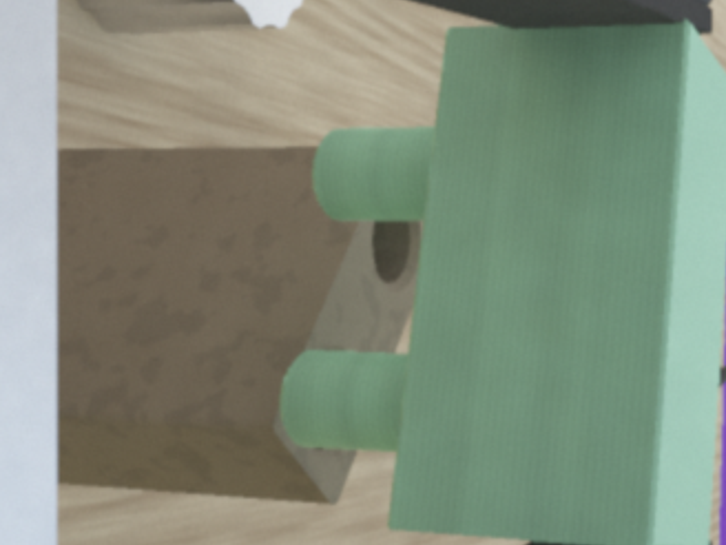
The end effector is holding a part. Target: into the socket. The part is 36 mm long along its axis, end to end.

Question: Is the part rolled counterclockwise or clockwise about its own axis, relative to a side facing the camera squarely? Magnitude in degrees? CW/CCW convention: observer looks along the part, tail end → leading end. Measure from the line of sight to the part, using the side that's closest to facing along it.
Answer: 10.4° clockwise
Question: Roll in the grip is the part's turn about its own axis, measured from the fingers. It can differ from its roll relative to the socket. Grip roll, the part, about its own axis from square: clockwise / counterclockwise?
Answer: clockwise
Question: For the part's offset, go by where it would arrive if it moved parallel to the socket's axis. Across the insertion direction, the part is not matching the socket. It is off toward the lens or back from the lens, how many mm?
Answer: Toward the lens, 17.6 mm.
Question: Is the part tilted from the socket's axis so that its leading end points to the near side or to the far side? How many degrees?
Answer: 0.1° to the near side
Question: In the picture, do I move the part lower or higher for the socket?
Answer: Move it lower in the picture.
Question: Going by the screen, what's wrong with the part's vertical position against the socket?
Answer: It's high
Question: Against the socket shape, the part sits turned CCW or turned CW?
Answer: CCW
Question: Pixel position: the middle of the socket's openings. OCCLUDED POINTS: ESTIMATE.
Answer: (366, 317)
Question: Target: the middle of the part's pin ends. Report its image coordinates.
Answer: (318, 283)
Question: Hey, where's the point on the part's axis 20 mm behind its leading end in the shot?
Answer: (521, 287)
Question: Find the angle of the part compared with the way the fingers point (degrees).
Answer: 90.1
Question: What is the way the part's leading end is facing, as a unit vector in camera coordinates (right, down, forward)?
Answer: [-0.96, 0.00, 0.29]
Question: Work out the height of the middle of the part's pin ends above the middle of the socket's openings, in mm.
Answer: 4.7
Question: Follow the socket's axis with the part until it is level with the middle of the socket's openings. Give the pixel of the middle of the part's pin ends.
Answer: (273, 282)
